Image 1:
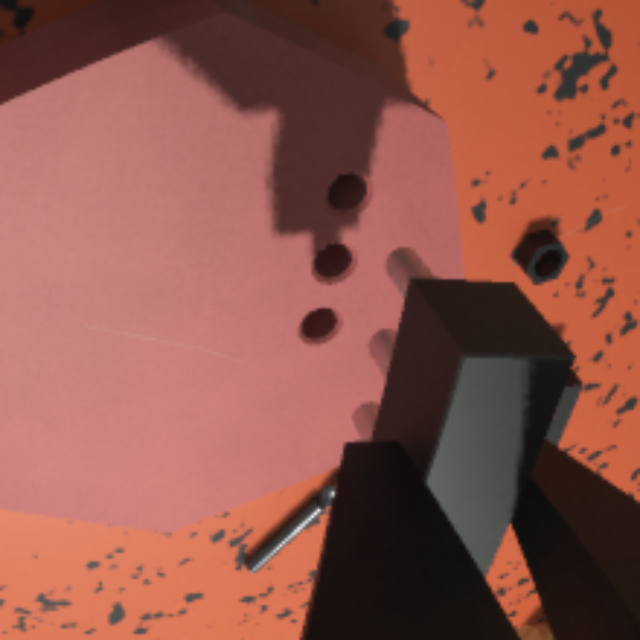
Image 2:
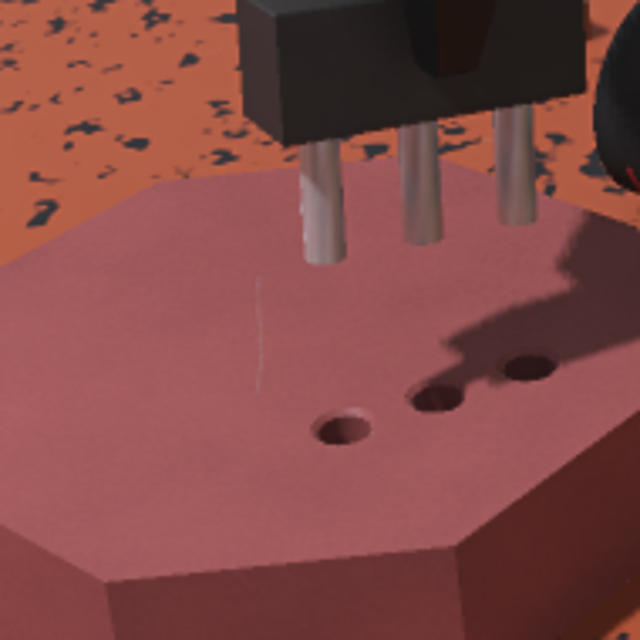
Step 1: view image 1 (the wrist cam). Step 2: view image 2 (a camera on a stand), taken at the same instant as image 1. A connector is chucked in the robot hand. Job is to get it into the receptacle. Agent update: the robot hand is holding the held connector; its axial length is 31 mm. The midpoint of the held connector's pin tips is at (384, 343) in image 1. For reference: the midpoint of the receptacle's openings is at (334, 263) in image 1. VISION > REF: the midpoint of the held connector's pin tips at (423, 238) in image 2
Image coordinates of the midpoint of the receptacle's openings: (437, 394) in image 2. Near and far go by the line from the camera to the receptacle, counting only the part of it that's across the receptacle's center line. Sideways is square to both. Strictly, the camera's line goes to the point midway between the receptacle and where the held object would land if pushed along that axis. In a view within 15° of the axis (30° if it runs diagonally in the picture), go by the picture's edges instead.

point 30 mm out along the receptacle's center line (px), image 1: (421, 396)
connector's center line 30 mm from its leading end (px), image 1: (467, 495)
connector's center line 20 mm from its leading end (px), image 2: (414, 71)
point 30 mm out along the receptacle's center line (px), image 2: (411, 170)
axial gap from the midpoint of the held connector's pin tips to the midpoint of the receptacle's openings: 20.3 mm
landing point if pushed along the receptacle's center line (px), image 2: (440, 388)
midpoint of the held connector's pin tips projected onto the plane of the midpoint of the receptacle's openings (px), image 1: (329, 259)
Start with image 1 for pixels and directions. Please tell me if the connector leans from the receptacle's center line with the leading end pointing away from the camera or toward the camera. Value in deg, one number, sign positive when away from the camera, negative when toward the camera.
9.6
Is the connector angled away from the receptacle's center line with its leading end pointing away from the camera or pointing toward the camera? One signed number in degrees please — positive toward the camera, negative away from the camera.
-9.6
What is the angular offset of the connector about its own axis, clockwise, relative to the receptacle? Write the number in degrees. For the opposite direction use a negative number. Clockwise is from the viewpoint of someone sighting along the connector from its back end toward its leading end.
0.0
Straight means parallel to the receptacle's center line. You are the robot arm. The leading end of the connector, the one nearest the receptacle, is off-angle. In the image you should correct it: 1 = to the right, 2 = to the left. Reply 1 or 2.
2
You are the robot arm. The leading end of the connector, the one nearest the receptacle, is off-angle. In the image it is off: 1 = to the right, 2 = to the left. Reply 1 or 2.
1
